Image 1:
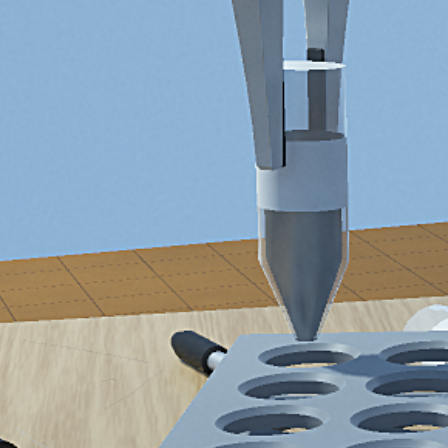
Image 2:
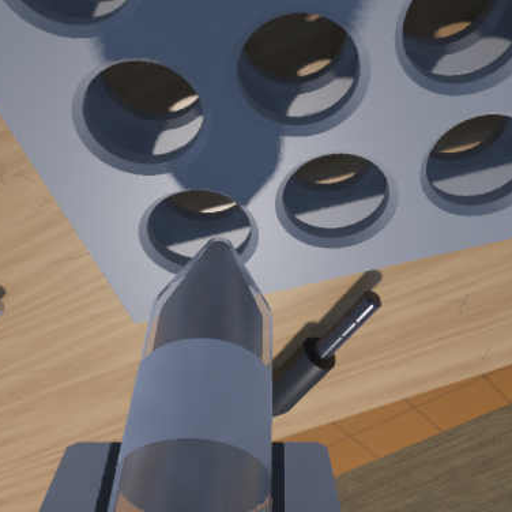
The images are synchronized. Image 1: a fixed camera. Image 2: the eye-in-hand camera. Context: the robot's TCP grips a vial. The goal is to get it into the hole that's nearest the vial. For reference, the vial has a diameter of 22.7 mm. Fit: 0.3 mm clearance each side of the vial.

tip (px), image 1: [306, 339]
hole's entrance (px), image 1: [309, 355]
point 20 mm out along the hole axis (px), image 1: [304, 279]
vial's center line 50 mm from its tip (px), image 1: [301, 144]
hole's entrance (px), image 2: [199, 236]
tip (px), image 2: [219, 247]
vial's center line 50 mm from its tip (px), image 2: [195, 469]
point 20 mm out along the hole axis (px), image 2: [192, 304]
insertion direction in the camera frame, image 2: [-0.03, -0.60, 0.80]
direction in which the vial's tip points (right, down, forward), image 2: [0.00, -0.58, 0.81]
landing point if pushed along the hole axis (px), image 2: [220, 230]
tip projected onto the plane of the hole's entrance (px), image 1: [307, 359]
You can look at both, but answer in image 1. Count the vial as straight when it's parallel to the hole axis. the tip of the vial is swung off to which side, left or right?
left
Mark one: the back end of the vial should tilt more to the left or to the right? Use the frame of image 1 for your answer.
left
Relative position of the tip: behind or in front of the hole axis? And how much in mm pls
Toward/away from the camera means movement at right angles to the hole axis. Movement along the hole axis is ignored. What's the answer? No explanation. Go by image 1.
in front, 5.1 mm
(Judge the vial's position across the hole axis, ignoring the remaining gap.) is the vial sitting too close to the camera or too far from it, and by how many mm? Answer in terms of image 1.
too close to the camera, 5.1 mm
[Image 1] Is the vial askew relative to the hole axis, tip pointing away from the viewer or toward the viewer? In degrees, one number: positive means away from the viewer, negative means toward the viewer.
-1
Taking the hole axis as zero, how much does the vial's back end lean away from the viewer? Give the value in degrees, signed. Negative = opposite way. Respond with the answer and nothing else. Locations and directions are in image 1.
1
